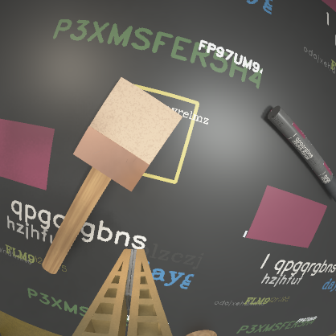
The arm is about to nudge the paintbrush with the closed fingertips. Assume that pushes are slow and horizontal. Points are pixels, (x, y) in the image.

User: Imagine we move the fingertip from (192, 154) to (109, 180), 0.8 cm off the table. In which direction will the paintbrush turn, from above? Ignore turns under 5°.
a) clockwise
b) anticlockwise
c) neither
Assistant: c
